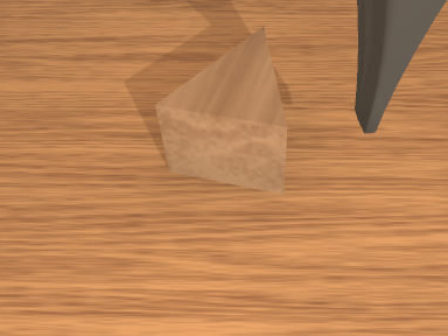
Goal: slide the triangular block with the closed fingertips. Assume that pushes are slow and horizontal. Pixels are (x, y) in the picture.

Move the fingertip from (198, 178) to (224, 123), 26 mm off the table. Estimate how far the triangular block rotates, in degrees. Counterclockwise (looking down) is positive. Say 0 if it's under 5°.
0

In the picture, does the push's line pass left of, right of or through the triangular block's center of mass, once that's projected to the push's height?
Through it

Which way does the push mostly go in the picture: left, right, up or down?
up
